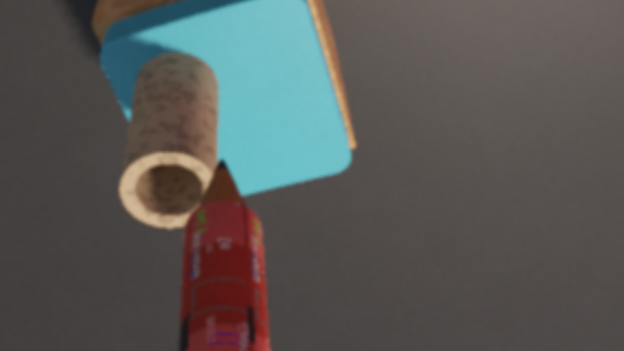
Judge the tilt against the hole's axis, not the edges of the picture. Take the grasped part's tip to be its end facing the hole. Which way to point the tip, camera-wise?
Toward the camera.

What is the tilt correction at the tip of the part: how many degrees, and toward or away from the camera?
5° toward the camera

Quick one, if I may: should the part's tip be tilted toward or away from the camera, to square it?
Toward

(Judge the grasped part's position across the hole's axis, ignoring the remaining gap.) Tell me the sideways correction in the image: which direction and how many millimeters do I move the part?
Left, 14.1 mm

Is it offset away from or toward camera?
Toward
